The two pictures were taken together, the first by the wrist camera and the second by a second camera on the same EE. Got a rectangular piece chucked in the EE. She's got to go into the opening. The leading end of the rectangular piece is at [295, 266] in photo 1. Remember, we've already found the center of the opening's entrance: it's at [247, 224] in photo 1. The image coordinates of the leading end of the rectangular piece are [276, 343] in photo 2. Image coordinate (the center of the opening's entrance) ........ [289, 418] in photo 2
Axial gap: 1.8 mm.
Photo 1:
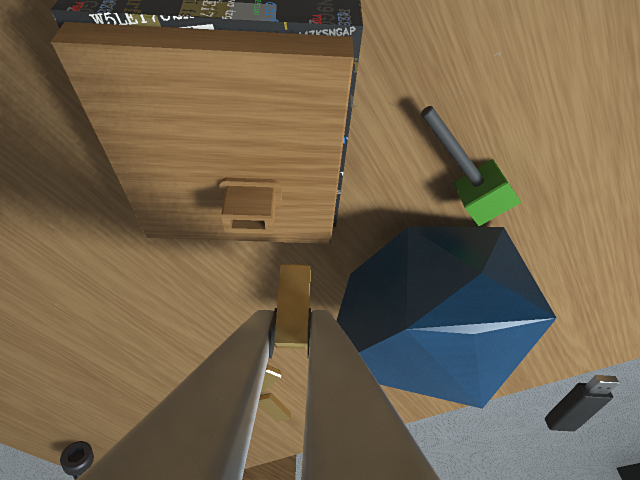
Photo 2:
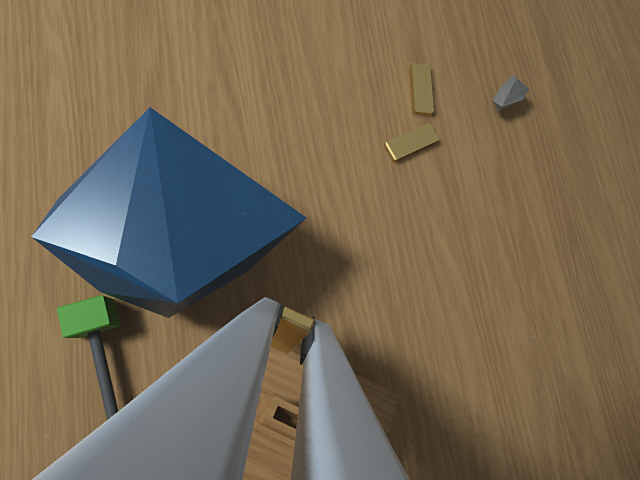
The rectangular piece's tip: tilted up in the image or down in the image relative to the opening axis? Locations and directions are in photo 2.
Down
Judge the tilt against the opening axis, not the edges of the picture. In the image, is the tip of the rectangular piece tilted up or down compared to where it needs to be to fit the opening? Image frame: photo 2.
down
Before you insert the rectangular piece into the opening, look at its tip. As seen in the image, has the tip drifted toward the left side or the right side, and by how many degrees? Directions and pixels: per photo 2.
The left side, 3 degrees
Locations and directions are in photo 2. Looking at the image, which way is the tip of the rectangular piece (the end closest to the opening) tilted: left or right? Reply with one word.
left
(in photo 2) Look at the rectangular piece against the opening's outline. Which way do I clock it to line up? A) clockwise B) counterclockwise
A
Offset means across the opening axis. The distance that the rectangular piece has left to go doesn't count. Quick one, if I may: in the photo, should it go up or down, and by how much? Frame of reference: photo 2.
Down, 23.9 mm
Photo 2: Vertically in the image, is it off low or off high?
High
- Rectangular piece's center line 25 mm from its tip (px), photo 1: [291, 339]
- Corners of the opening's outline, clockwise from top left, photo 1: [229, 219], [264, 220], [265, 229], [231, 228]
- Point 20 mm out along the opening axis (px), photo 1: [240, 283]
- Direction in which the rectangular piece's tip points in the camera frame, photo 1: [0.02, -0.86, 0.51]
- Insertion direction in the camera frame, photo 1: [0.00, -0.81, 0.58]
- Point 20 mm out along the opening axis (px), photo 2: [304, 414]
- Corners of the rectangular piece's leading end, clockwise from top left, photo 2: [266, 335], [288, 345], [286, 351], [263, 342]
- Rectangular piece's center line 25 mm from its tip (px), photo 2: [296, 320]
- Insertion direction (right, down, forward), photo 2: [-0.29, 0.42, 0.86]
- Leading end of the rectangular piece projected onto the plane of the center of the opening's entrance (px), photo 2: [275, 344]
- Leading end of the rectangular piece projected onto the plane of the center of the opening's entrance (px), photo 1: [296, 261]
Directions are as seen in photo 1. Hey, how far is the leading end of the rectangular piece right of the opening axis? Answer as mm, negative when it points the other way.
+16.1
